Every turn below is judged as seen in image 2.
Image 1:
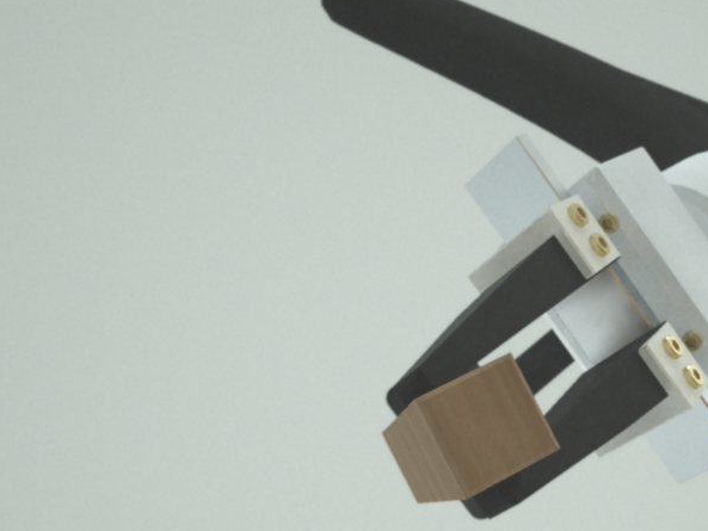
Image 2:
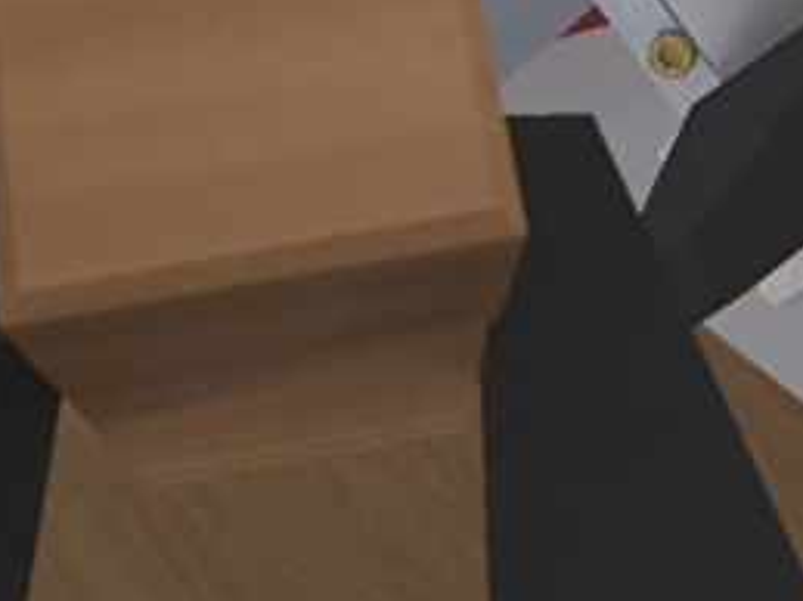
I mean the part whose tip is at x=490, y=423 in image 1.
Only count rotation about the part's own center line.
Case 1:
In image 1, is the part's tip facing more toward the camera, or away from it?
toward
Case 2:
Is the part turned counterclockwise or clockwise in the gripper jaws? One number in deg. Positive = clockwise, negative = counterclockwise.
-10
